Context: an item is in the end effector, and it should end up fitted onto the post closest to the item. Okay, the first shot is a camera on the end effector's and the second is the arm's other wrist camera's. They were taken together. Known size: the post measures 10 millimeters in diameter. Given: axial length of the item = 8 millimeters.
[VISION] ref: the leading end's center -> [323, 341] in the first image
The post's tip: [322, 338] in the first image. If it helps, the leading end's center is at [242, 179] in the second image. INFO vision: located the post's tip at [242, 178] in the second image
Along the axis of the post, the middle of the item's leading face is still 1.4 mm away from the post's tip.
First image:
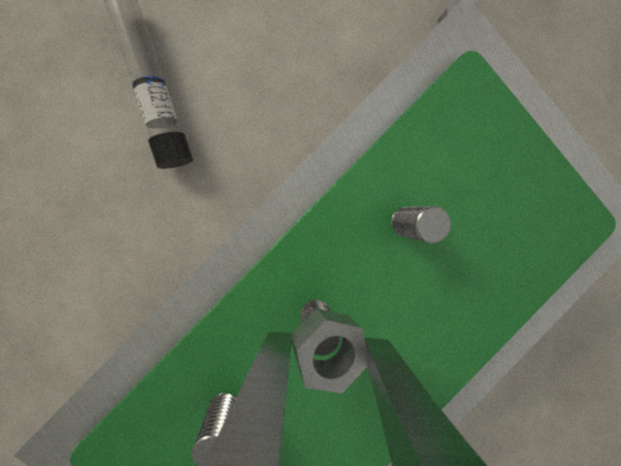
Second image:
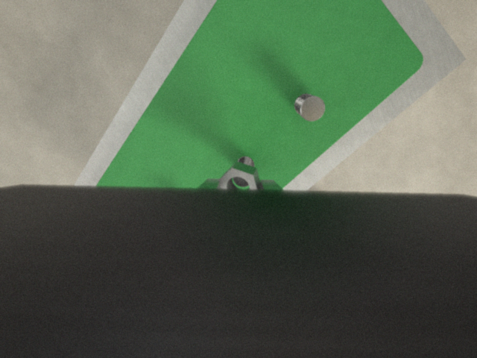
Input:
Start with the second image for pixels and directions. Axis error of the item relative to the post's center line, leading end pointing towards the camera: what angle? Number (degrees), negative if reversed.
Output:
1.9

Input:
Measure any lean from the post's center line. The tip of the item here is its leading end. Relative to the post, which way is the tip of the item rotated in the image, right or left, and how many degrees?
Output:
Right, 8.5 degrees

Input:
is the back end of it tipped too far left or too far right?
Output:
left
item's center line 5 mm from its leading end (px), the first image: [329, 350]
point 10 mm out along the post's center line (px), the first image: [328, 358]
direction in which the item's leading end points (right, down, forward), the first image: [-0.24, -0.08, 0.97]
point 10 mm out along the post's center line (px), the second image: [241, 187]
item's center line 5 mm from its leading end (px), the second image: [240, 184]
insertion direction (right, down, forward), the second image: [0.10, -0.41, 0.91]
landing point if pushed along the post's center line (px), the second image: [242, 178]
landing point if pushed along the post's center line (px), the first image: [322, 338]
